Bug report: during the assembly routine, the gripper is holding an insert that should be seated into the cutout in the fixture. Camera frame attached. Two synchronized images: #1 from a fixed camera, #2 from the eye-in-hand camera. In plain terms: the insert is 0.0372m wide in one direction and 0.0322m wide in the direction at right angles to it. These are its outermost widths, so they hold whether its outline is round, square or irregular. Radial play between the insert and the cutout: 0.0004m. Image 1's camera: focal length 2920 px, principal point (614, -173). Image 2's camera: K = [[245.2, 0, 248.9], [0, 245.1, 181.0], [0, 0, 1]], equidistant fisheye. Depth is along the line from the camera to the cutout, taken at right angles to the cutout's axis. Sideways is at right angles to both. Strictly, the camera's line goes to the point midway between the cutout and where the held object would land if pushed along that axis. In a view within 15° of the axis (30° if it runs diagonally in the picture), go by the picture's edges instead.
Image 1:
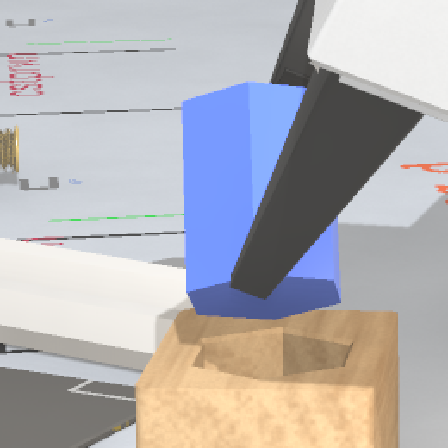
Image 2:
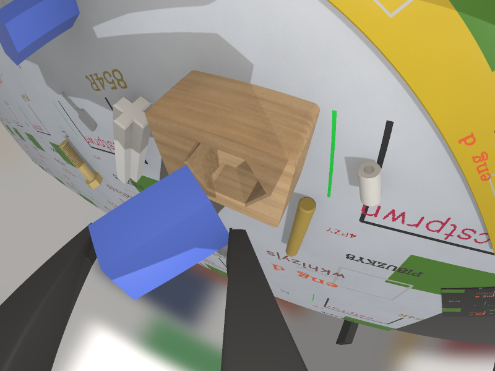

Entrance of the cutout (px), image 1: (270, 352)
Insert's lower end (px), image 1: (264, 297)
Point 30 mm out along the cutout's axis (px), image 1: (270, 220)
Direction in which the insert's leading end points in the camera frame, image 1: [0.09, 0.90, -0.42]
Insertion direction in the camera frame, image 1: [-0.01, 0.99, 0.11]
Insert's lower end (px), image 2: (208, 203)
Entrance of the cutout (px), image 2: (223, 178)
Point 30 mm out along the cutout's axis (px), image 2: (184, 239)
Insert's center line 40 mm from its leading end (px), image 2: (125, 254)
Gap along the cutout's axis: 12.4 mm
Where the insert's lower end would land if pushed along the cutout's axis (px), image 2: (223, 179)
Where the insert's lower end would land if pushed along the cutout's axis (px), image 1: (265, 352)
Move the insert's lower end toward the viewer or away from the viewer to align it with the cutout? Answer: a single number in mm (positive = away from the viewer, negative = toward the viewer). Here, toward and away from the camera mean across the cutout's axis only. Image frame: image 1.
-0.2
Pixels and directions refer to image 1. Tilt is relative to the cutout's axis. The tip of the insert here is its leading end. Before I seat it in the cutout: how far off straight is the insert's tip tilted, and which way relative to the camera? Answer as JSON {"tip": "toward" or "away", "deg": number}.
{"tip": "toward", "deg": 31.5}
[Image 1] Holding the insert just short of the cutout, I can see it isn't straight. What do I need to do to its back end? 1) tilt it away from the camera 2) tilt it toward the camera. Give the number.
2
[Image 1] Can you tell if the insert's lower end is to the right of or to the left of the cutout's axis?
Left
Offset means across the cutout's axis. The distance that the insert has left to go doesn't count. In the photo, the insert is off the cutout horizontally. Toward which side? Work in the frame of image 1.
The left side
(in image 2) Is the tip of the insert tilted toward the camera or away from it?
toward
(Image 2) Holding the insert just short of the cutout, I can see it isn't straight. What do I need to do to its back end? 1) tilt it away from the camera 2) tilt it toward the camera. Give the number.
2
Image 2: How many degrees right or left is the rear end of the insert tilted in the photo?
26.2° left.
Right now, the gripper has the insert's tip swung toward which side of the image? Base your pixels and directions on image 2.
Right
